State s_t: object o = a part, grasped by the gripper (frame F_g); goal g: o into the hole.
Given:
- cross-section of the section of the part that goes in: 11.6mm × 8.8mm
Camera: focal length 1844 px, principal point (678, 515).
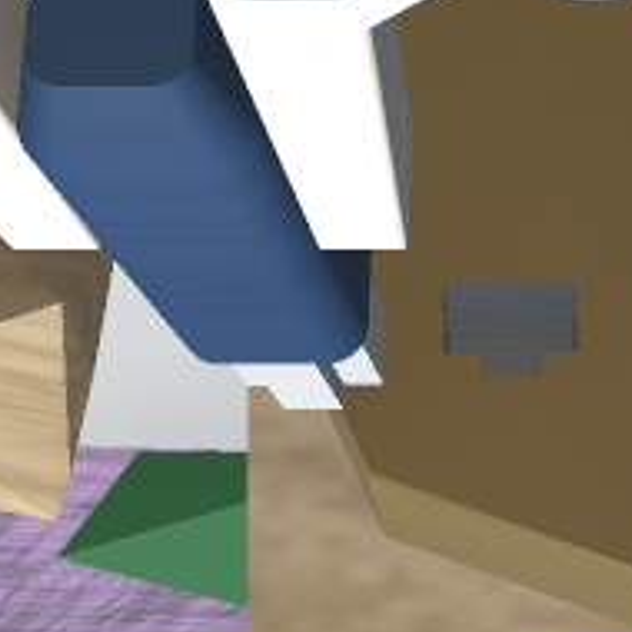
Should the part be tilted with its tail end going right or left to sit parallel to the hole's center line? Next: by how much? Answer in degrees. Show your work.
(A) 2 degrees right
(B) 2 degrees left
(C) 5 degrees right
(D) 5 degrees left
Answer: Tip at (318, 349)
50 mm back along its center line: (148, 74)
If it were straight, that would be at (228, 66)
The difference has a component of 80.5 px left
At about 17.21 px/mm, that's 80.5 / 17.21 = 4.7 mm
Its tail end leans asin(4.7 / 50) = 5° that way, so its tip points right
=> C
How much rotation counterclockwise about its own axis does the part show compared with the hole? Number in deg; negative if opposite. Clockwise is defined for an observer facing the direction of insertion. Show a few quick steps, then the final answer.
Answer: Across its tip, its midline runs from (250, 349) to (385, 348)
Matched to the hole, that would run from (250, 352) to (385, 345)
So it's rolled about 3° clockwise
=> -3
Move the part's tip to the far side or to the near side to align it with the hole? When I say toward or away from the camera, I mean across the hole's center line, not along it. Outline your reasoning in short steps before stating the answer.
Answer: Tip at (318, 349), hole at (510, 316)
Gap along the axis ≈ 3.9 mm
Pushed straight in, it lands at (322, 364)
Its miss has a component of 19.8 px to the near side
Scale that way ≈ 10.72 px/mm
Offset = 19.8 / 10.72 = 1.8 mm
=> far side
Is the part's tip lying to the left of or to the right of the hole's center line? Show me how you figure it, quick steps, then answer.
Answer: Tip at (318, 349), hole at (510, 316)
Gap along the axis ≈ 3.9 mm
Pushed straight in, it lands at (322, 364)
Its miss has a component of 192.9 px left
Scale that way ≈ 11.42 px/mm
Offset = 192.9 / 11.42 = 16.9 mm
=> left
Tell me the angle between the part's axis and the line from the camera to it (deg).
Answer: 22 degrees
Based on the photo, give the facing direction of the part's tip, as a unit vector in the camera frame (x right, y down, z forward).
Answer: [0.01, 0.24, 0.97]
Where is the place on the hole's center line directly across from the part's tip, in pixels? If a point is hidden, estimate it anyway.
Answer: (510, 300)
